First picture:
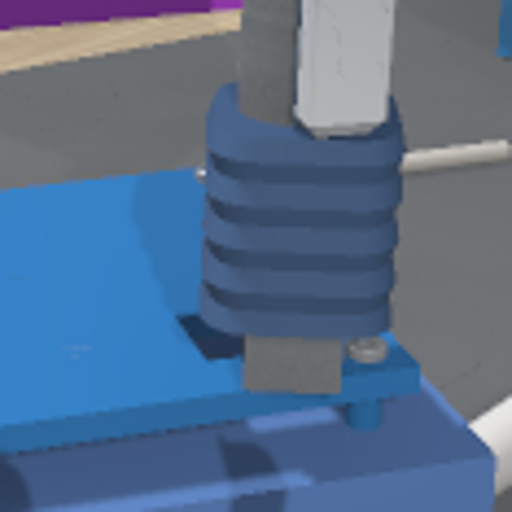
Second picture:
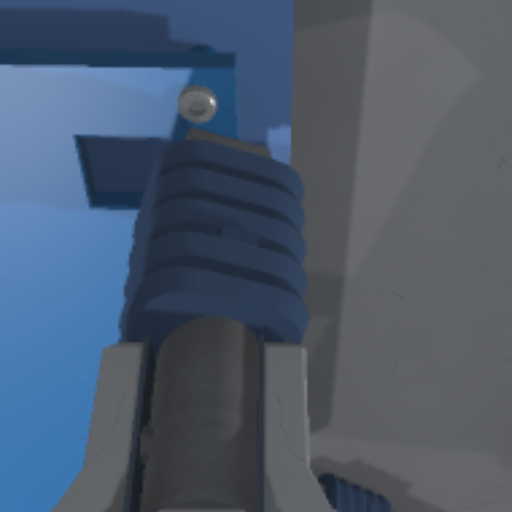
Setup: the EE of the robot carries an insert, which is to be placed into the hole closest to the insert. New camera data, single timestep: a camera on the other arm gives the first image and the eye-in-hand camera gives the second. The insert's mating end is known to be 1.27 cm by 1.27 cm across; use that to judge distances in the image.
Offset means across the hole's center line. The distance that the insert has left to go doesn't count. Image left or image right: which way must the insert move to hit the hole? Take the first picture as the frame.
Image left
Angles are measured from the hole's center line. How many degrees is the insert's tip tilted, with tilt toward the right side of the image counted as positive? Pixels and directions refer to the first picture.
-2°
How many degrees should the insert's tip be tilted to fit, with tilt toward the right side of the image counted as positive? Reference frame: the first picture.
2°
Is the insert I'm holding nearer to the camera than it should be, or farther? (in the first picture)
It's nearer than it should be.
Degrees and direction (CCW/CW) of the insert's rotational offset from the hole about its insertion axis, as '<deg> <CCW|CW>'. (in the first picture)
19 CW
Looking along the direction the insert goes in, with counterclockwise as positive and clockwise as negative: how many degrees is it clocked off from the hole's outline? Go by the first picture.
-19°
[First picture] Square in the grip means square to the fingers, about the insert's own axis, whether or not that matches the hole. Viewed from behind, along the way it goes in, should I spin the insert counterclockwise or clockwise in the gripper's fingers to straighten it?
counterclockwise
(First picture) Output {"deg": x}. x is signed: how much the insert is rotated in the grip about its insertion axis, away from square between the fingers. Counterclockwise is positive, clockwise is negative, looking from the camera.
{"deg": -19}
